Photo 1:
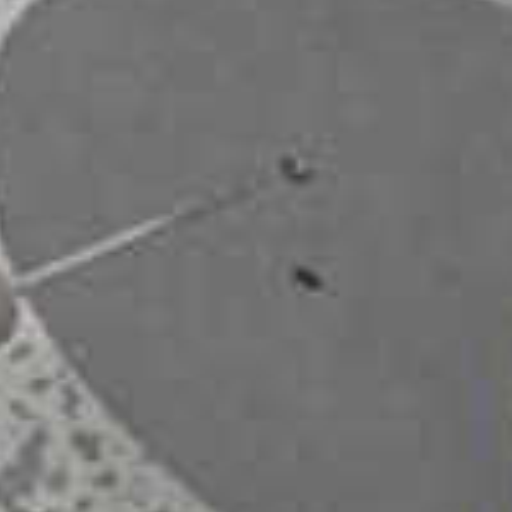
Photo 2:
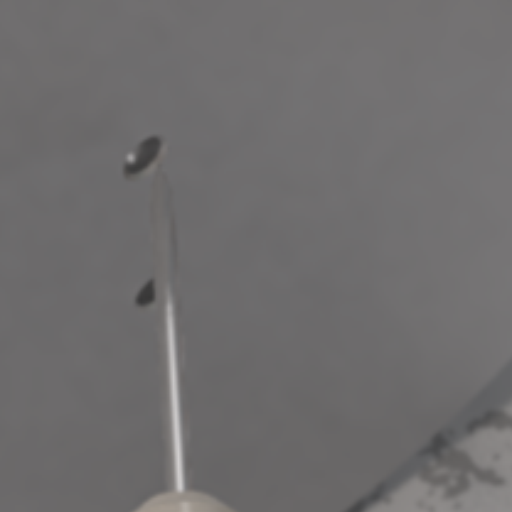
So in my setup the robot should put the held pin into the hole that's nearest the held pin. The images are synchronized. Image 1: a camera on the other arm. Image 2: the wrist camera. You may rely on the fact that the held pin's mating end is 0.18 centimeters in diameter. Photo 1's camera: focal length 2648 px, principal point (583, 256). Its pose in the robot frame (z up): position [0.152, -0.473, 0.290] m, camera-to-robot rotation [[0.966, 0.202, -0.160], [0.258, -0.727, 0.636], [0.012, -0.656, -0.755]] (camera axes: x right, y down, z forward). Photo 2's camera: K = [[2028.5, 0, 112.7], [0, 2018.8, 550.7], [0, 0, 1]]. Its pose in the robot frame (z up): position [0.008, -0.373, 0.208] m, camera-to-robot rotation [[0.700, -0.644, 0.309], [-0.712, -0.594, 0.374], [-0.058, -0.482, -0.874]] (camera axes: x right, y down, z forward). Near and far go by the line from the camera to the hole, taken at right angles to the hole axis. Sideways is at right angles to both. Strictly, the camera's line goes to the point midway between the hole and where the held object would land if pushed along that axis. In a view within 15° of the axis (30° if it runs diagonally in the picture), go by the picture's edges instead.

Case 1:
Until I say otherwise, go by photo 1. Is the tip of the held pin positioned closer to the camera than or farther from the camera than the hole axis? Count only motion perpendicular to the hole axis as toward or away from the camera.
closer

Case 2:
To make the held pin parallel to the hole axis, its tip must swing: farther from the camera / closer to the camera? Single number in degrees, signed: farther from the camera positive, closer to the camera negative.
18

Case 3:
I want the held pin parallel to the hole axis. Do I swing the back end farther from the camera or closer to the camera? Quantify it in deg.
closer, 18°

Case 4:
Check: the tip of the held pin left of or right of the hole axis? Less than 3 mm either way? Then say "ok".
ok

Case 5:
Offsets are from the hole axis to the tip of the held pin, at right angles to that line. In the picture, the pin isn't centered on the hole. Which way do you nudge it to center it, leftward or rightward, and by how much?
Rightward, 2 mm

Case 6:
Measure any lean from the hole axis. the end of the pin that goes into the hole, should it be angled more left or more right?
left

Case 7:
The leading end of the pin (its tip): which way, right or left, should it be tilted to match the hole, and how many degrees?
Left, 29°
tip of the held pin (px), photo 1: (275, 173)
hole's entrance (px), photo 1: (295, 173)
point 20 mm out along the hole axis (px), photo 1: (200, 306)
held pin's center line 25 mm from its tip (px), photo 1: (53, 271)
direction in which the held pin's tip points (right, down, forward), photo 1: [0.85, -0.40, 0.33]
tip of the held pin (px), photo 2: (159, 165)
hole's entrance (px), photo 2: (145, 158)
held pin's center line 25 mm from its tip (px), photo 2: (176, 450)
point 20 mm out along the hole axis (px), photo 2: (310, 324)
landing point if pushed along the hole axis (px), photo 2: (137, 142)
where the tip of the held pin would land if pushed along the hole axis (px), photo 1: (288, 155)

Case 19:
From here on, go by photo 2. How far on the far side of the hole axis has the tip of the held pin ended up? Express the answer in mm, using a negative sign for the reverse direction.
-2

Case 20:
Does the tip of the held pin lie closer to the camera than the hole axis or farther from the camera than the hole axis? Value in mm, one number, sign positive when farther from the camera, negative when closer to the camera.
-2

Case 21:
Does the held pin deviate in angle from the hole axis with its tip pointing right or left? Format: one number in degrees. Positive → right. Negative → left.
31
